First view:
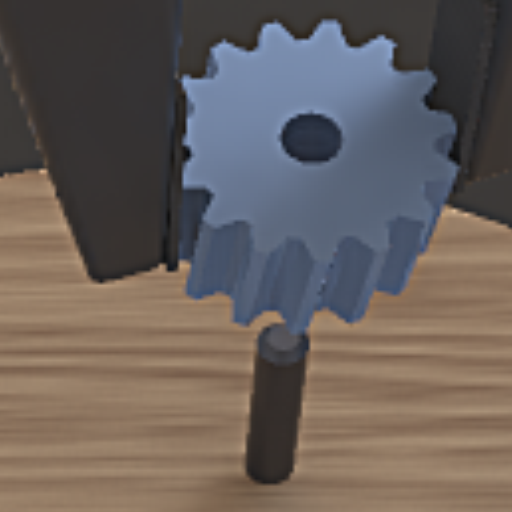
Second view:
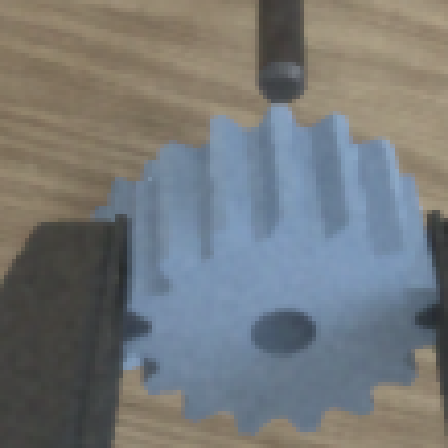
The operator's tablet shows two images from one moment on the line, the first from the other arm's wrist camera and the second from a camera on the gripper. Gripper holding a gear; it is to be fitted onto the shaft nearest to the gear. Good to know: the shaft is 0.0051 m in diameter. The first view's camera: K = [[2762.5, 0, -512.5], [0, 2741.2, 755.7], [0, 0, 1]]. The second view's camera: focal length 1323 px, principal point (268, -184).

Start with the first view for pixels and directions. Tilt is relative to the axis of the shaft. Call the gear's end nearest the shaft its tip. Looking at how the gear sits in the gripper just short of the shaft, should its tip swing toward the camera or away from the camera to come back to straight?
Its tip should swing 5° toward the camera.
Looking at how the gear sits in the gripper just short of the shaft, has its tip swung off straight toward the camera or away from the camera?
Its tip has swung 5° away from the camera.
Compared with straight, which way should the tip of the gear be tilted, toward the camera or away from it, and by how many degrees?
Toward the camera, 5°
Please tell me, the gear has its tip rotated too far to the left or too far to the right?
Too far to the left.
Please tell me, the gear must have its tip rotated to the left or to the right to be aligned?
To the right.
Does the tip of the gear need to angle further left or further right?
Further right
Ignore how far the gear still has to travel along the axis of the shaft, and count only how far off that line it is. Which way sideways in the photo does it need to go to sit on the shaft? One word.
right
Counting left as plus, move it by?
-0.8 mm
